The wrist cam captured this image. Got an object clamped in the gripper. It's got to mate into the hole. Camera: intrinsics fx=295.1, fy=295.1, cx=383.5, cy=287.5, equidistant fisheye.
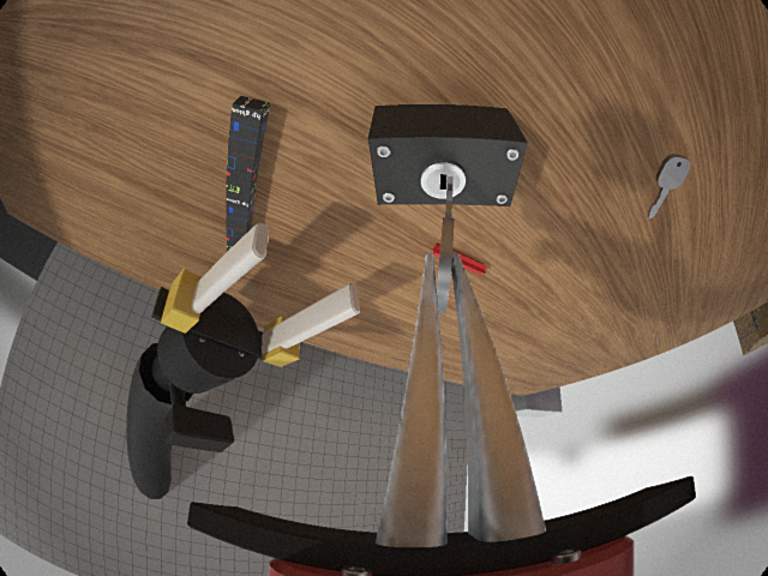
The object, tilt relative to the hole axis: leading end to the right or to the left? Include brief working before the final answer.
Leading end at (450, 178)
50 mm back along its center line: (442, 289)
If it were straight, that would be at (464, 290)
The difference has a component of 21.0 px to the left
At about 3.55 px/mm, that's 21.0 / 3.55 = 5.9 mm
Its tail end leans asin(5.9 / 50) = 7° that way, so its leading end points to the right
Answer: right

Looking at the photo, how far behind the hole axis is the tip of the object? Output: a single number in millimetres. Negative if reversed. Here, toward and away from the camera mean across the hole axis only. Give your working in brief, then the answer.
Leading end at (450, 178), hole at (443, 182)
Gap along the axis ≈ 2.1 mm
Pushed straight in, it lands at (449, 175)
Its miss has a component of 5.9 px toward the viewer
Scale that way ≈ 1.97 px/mm
Offset = 5.9 / 1.97 = 3.0 mm
Answer: -3.0

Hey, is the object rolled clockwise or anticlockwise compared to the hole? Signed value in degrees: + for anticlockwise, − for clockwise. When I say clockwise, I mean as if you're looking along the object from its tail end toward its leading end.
1
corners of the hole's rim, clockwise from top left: (440, 174), (447, 174), (446, 189), (439, 189)
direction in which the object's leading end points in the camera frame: [0.18, -0.85, 0.50]
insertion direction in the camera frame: [0.06, -0.85, 0.52]
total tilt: 7°
